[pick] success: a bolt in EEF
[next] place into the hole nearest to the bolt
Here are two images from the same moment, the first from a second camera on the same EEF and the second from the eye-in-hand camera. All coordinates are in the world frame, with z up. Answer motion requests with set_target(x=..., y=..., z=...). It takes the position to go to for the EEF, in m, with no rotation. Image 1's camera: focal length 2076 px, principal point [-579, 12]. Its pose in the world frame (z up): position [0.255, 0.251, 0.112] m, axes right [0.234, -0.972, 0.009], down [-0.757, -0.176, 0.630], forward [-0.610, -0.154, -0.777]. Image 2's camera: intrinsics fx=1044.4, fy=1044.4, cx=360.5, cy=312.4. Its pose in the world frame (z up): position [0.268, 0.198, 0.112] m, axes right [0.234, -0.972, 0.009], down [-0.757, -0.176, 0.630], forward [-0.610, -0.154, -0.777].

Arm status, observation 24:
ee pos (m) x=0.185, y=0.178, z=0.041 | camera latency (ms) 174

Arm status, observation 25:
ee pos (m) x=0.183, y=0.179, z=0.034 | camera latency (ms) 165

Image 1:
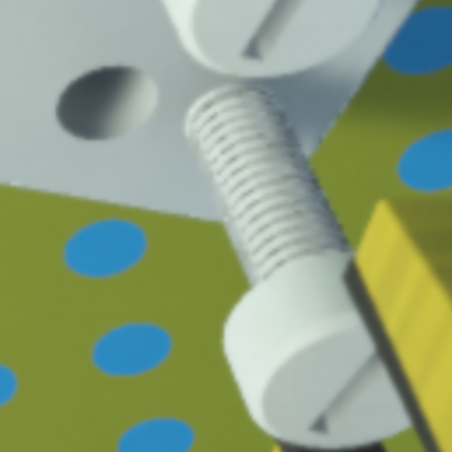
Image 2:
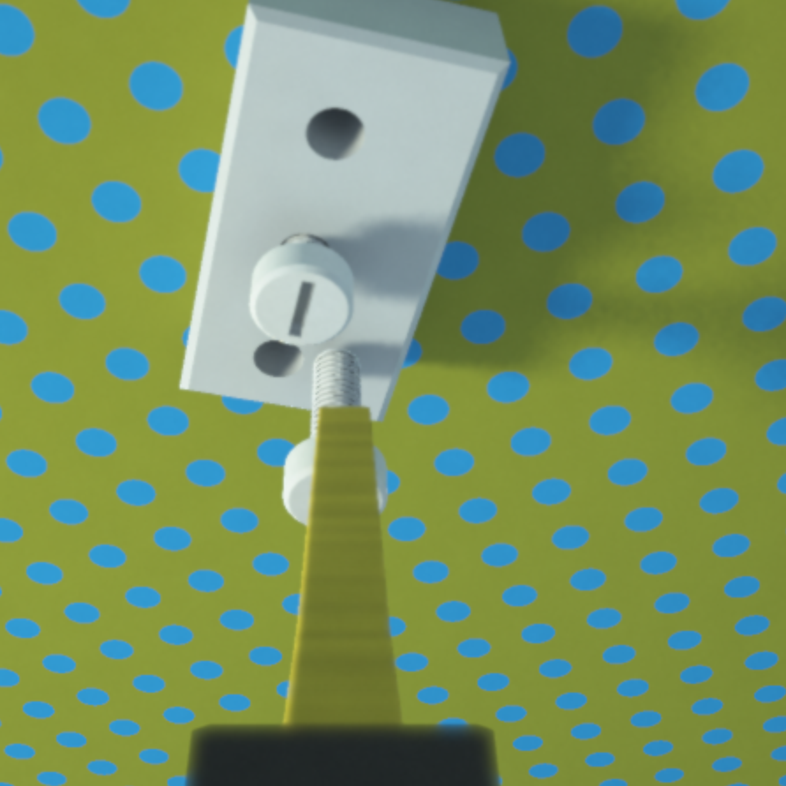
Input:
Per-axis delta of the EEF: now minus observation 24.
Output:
x=-0.002, y=0.001, z=-0.007

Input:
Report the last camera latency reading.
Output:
165 ms

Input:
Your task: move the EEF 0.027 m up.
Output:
set_target(x=0.183, y=0.179, z=0.061)
